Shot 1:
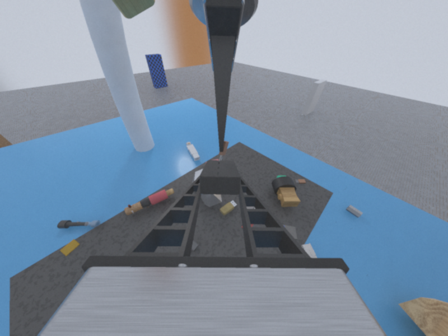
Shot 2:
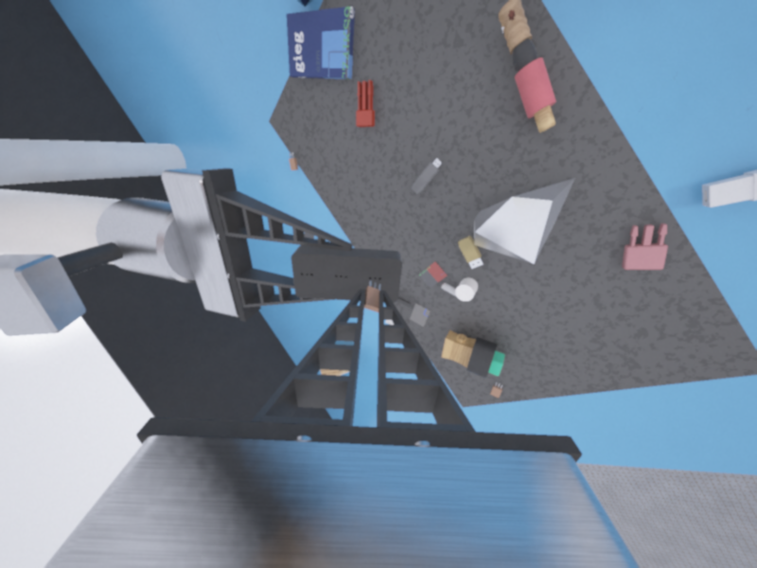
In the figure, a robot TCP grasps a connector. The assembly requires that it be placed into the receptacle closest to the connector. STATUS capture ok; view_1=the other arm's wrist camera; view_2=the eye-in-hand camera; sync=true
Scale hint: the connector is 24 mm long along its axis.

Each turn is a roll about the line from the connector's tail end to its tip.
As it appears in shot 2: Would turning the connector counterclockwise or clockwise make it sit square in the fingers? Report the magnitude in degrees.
21 deg counterclockwise
